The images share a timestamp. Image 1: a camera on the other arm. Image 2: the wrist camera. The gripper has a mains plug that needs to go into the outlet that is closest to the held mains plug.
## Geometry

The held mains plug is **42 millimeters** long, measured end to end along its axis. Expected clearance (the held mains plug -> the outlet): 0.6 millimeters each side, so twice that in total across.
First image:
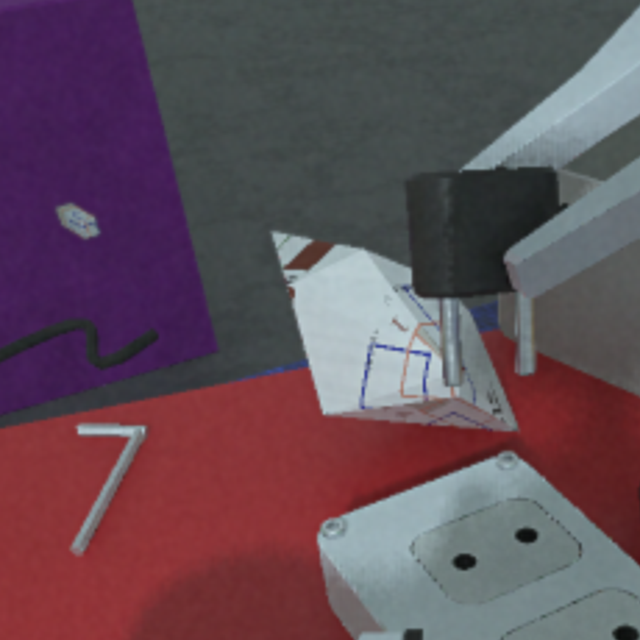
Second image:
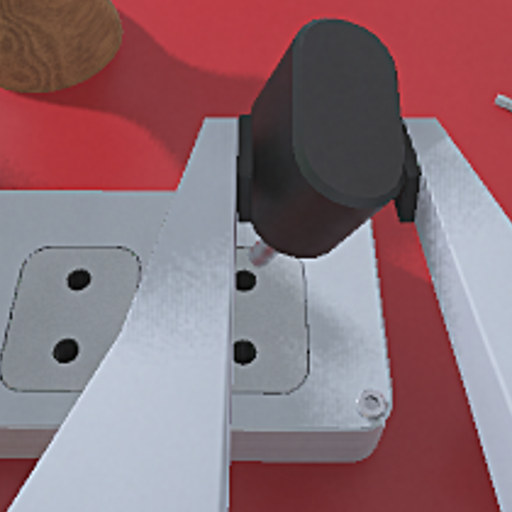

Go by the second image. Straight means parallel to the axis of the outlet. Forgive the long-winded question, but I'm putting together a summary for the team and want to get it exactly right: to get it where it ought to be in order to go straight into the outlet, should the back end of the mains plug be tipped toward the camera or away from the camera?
Away

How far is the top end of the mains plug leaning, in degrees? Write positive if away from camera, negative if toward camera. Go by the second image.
-10°

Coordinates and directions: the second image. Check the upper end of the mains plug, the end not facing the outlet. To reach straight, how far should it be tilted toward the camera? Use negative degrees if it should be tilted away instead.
-10°

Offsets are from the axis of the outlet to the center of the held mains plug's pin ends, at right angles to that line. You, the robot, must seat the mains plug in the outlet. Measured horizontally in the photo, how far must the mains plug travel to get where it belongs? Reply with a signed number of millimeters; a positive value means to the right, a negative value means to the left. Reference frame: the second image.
-3.6 mm

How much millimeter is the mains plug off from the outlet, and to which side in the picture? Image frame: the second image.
3.6 mm to the right

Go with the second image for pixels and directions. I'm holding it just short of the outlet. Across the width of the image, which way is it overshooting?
To the right.

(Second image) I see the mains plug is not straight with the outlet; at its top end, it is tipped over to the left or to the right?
It is tipped to the right.
